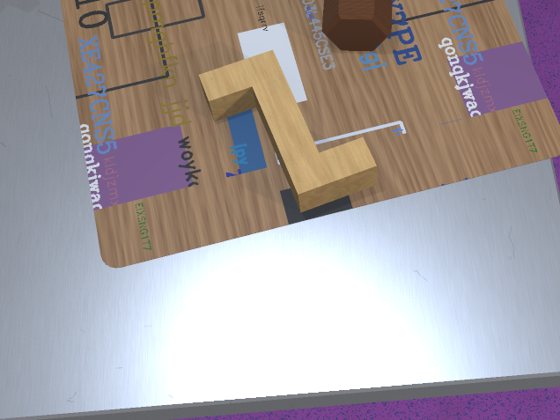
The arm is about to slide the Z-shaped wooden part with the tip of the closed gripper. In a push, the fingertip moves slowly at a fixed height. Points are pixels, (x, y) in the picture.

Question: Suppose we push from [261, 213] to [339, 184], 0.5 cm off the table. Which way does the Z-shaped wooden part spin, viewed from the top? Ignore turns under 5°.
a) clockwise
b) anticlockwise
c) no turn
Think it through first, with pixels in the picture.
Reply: In the picture, it goes mostly right.
The center of mass is at [286, 129]. Projected to the push's height, it's at [287, 135].
The push's line passes below the center of mass.
Pushing right, below the center of mass, turns it counterclockwise.
Answer: b
